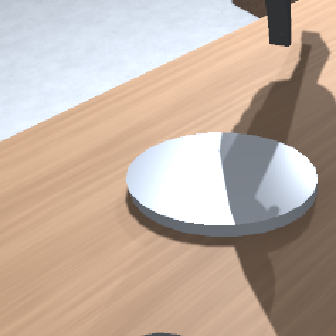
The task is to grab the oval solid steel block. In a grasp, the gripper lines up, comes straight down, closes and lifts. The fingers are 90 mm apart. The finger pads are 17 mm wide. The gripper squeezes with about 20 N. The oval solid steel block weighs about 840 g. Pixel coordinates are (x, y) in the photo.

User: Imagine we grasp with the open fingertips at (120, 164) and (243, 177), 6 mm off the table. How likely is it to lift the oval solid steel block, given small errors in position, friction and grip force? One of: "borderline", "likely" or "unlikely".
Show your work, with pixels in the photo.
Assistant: Way in: a finger hits the oval solid steel block at (255, 164).
Answer: unlikely
